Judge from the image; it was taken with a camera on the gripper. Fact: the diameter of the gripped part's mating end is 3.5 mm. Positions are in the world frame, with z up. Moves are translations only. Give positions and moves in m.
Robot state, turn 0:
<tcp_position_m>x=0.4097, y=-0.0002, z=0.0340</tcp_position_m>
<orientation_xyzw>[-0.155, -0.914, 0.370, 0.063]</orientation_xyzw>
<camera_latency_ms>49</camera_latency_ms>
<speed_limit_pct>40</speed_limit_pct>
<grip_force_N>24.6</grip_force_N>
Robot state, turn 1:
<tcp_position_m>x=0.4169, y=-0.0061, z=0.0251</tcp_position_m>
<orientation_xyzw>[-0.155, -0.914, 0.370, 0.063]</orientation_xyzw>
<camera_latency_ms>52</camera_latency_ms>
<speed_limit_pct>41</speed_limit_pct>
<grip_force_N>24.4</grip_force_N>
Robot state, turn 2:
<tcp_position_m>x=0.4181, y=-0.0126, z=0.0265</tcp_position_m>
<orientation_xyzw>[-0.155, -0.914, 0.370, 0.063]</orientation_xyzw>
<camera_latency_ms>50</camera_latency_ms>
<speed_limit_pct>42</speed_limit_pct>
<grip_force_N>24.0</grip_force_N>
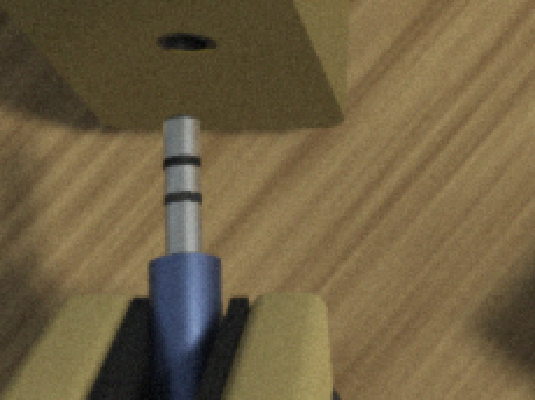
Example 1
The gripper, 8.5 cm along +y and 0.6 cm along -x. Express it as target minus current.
x=-0.0060, y=0.0850, z=0.0000

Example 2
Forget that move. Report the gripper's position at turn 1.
x=0.4169, y=-0.0061, z=0.0251
